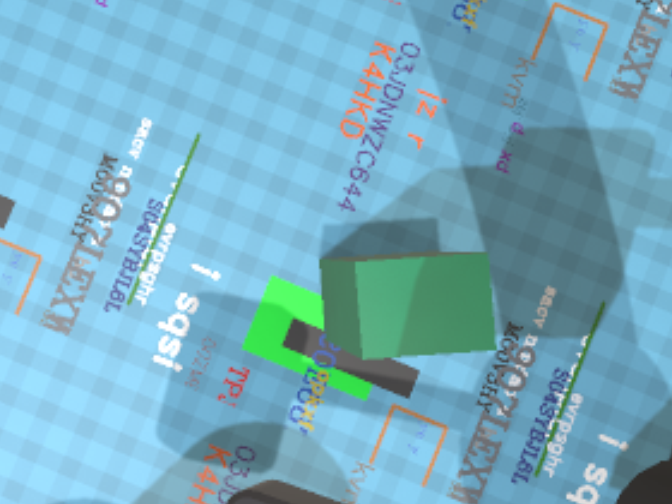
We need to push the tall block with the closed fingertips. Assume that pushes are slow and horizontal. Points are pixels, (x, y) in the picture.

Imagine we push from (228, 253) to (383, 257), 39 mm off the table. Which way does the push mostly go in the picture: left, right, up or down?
right

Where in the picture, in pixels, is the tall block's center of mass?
(399, 300)

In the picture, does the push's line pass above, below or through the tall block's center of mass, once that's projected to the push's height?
Above it

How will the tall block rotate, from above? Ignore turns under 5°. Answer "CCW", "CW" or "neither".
CW
